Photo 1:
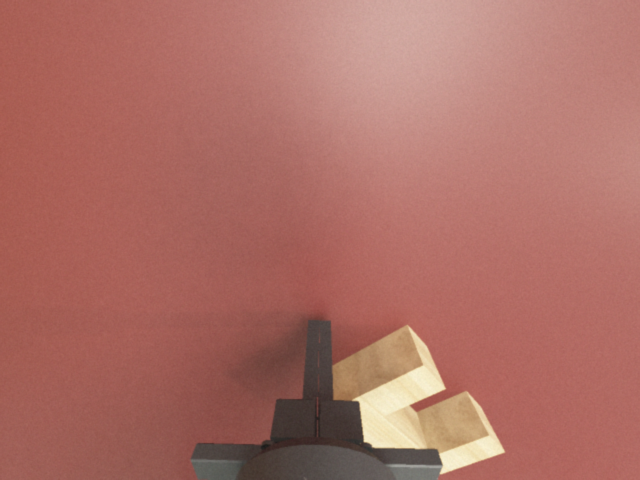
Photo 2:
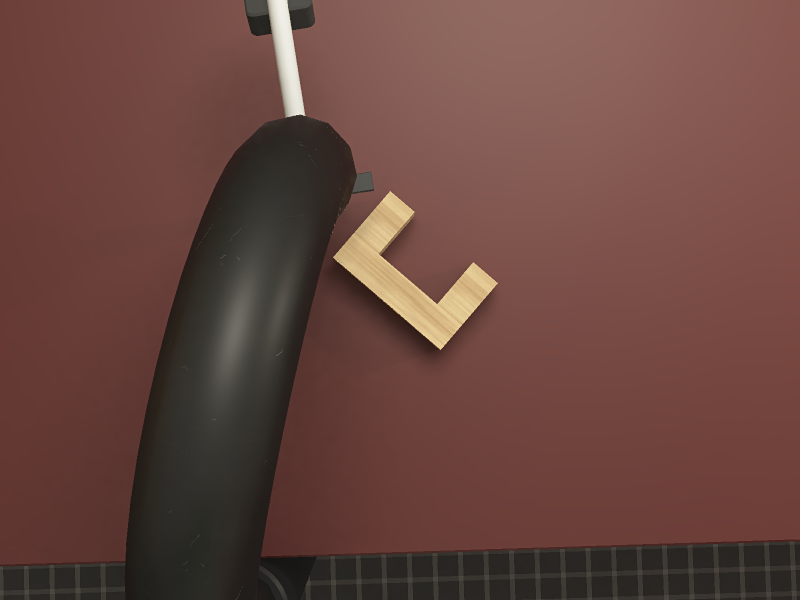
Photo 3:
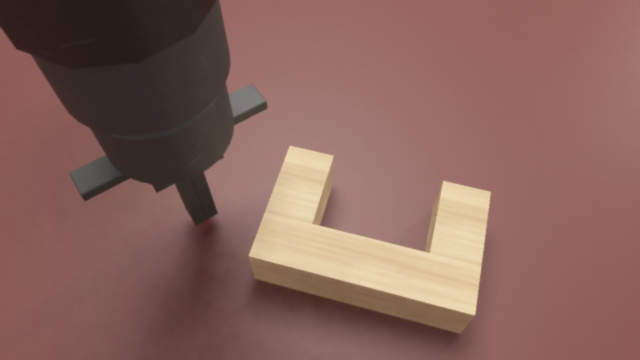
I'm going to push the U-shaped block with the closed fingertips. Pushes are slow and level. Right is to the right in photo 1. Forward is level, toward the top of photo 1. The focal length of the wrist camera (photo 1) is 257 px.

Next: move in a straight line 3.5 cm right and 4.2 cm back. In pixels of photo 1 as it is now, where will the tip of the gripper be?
[369, 371]

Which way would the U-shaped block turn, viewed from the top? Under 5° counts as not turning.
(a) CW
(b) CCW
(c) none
c
